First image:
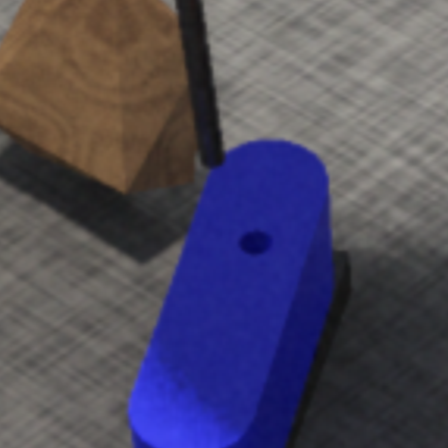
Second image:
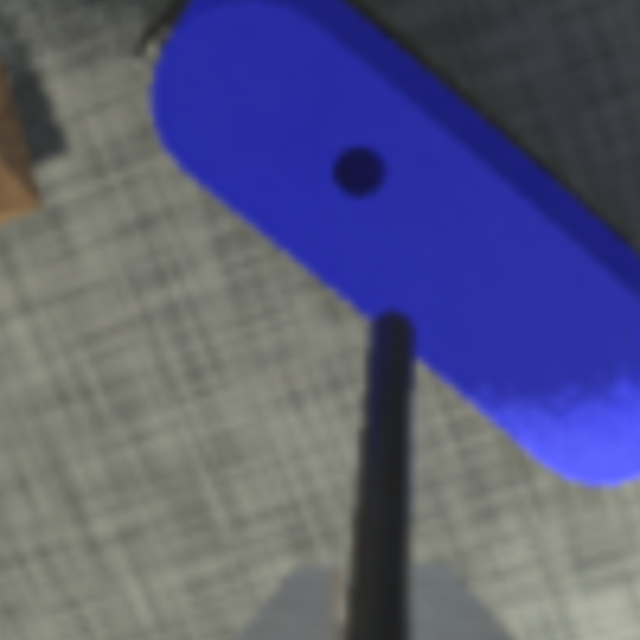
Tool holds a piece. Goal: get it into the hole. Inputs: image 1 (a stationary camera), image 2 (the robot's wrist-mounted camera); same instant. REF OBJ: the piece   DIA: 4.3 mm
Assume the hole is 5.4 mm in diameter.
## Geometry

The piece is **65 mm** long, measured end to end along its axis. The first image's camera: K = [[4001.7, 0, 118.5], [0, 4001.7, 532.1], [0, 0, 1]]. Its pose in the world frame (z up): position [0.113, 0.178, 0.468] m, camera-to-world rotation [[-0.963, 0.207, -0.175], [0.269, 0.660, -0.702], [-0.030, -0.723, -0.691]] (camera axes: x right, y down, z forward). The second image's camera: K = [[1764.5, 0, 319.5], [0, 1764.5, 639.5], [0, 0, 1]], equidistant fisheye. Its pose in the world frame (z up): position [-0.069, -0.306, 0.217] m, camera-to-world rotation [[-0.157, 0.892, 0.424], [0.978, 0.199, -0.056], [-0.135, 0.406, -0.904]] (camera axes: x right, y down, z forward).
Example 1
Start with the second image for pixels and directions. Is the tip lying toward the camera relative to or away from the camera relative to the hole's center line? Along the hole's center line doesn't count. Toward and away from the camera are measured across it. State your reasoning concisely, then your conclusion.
The second image: tip at [391, 332], hole at [359, 172]
The first image: tip at [212, 159], hole at [255, 242]
Let g be the gap along the axis, d the offset away from the second image's camera, and s the offset to the right in the second image
s ≈ 2.4 mm
In the second image it looks 14.6 mm out along the axis: 0.26 g + 0.97 d - 0.02 s = 14.6
In the first image it looks 13.9 mm out along the axis: 0.67 g - 0.33 d - 0.67 s = 13.9
Solving: g = 27.0 mm, d = 7.9 mm
Final answer: Away
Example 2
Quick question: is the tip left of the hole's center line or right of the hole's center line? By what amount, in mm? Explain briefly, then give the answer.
Tip at [391, 332], hole at [359, 172]
Gap along the axis ≈ 27.2 mm
Pushed straight in, it lands at [385, 244]
Its miss has a component of 23.0 px right
Scale that way ≈ 9.62 px/mm
Offset = 23.0 / 9.62 = 2.4 mm
Final answer: 2.4 mm right
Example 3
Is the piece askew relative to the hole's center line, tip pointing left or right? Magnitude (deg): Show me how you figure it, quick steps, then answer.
Tip at [391, 332]
50 mm back along its center line: [377, 621]
If it were straight, that would be at [407, 596]
The difference has a component of 31.2 px left
At about 15.3 px/mm, that's 31.2 / 15.3 = 2.0 mm
Its tail end leans asin(2.0 / 50) = 2° that way, so its tip points right
Final answer: 2 degrees right
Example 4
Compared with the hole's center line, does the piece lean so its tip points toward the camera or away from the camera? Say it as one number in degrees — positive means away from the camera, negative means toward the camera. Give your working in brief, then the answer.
Tip at [391, 332]
50 mm back along its center line: [377, 621]
If it were straight, that would be at [407, 596]
The difference has a component of 23.8 px away from the camera
At about 13.38 px/mm, that's 23.8 / 13.38 = 1.8 mm
Its tail end leans asin(1.8 / 50) = 2° that way, so its tip points toward the camera
Final answer: -2
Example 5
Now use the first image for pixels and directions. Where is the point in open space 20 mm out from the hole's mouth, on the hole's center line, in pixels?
[250, 161]
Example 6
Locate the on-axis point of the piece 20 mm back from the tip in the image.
[199, 71]
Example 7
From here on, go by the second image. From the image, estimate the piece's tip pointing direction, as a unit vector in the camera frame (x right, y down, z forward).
[0.05, -0.53, 0.85]
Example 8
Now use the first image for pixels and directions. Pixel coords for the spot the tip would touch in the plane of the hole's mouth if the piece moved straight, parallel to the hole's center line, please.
[221, 269]
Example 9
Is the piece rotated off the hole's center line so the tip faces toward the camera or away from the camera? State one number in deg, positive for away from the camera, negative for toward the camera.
-1
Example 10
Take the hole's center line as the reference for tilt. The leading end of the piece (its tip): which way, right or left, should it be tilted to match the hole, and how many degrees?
Left, 3°
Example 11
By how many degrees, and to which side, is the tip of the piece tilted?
3° to the right
